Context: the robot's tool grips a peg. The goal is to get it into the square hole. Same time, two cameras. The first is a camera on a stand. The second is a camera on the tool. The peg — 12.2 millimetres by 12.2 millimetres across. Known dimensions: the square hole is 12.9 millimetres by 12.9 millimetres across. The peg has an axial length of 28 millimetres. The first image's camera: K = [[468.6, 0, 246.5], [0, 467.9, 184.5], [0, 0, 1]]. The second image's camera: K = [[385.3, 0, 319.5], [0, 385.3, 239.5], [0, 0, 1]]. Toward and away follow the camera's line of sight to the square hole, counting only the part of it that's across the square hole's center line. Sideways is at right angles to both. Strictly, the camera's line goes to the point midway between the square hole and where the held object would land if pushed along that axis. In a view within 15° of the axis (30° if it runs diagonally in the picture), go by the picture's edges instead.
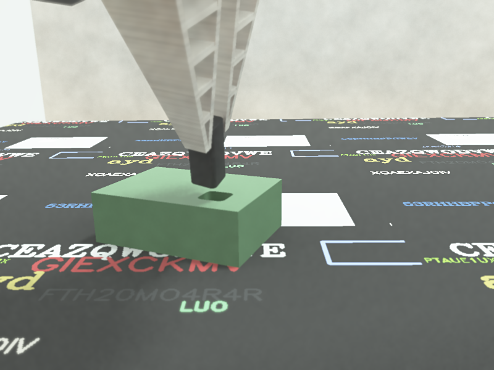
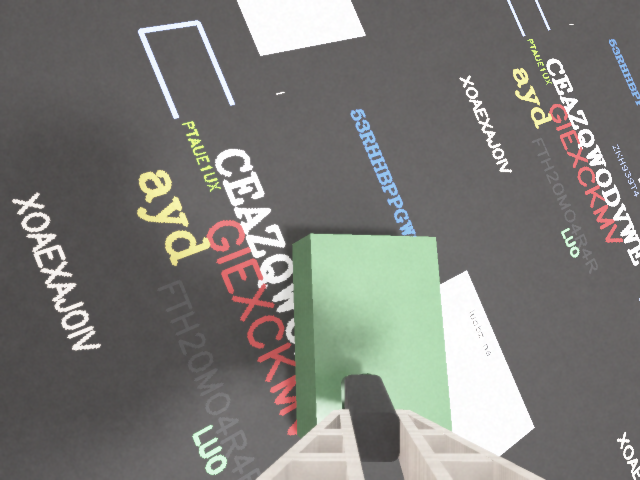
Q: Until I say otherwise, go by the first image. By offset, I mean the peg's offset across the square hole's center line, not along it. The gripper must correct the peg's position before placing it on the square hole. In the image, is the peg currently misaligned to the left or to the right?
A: To the left
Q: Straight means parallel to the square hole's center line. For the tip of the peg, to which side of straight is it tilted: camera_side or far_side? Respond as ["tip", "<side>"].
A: ["tip", "far_side"]
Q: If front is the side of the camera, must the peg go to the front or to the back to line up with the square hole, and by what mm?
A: To the back, 1 mm.
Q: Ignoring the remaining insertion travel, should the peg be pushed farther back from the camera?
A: Yes.
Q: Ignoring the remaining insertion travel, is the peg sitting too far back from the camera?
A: No.
